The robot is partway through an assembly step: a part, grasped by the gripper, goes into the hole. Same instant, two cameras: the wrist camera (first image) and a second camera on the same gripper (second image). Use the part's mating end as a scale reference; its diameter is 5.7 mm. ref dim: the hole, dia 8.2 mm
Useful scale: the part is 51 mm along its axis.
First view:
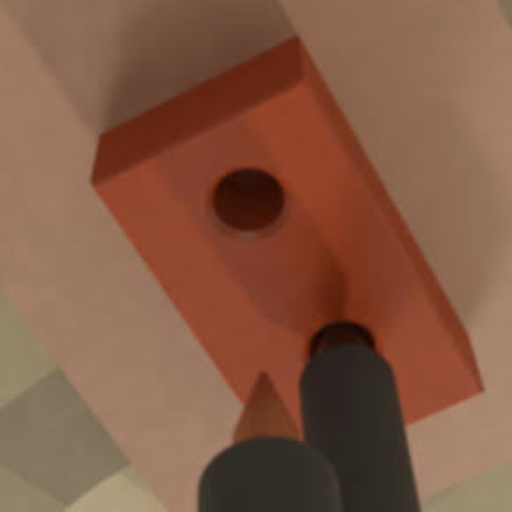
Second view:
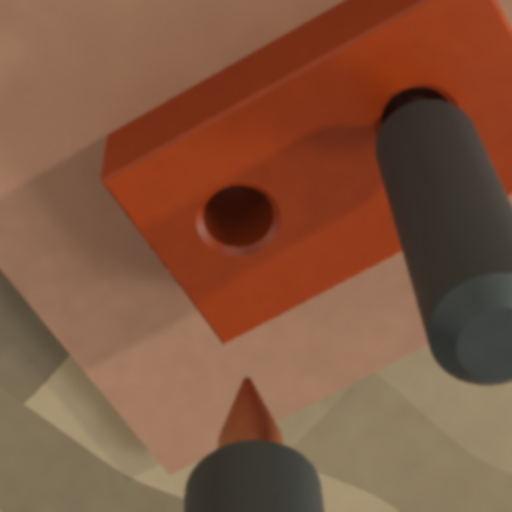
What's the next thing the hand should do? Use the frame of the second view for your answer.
It's lined up and straight, so slide it straight in.
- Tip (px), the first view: (262, 375)
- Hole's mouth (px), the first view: (248, 203)
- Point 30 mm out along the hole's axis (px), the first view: (254, 370)
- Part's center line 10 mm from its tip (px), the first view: (266, 450)
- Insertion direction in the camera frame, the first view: [-0.04, -0.42, 0.91]
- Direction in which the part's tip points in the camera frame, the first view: [-0.04, -0.42, 0.91]
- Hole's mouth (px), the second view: (238, 219)
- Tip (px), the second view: (247, 380)
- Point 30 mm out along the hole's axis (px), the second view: (247, 382)
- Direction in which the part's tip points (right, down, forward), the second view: [-0.05, -0.41, 0.91]
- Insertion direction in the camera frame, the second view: [-0.05, -0.41, 0.91]
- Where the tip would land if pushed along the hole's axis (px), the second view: (238, 214)
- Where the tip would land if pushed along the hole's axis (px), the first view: (255, 203)
